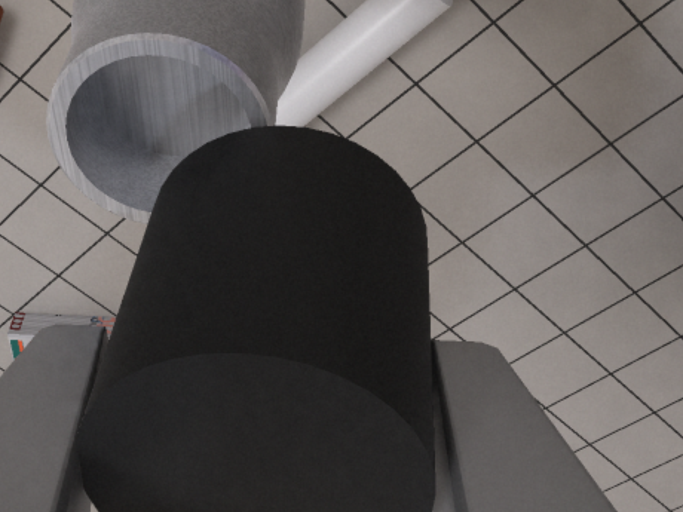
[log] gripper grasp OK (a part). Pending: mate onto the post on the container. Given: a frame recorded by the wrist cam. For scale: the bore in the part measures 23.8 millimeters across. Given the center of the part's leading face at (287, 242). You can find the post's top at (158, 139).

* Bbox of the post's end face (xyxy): [50, 40, 268, 225]
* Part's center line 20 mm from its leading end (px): (266, 385)
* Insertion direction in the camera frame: [0.08, -0.63, 0.77]
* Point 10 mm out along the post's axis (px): (142, 200)
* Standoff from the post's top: 2.1 mm
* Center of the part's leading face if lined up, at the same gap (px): (155, 151)
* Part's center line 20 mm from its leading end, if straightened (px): (277, 389)
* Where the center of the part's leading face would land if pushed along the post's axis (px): (288, 229)
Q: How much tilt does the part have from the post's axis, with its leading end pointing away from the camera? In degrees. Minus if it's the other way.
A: 1
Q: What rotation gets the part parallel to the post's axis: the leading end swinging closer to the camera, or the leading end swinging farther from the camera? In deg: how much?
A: 1 deg closer
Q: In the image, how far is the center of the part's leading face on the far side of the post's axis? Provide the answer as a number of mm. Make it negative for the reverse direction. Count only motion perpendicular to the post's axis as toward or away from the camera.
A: 8.6
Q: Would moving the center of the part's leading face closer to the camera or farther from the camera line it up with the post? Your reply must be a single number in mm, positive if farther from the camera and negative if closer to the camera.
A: -8.6
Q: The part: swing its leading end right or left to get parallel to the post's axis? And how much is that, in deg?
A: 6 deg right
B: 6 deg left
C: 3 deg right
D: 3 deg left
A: D
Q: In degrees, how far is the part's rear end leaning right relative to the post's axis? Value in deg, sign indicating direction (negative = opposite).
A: -3
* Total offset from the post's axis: 16.6 mm
